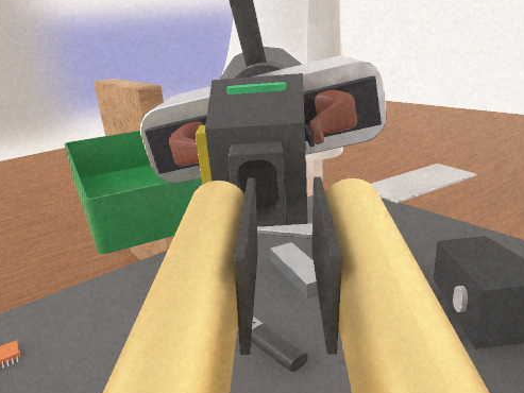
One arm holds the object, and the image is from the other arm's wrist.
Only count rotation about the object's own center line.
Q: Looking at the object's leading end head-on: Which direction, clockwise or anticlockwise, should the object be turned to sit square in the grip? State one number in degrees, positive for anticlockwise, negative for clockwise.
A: 9
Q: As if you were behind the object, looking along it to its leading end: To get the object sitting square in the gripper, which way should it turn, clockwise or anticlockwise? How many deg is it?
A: 9° clockwise
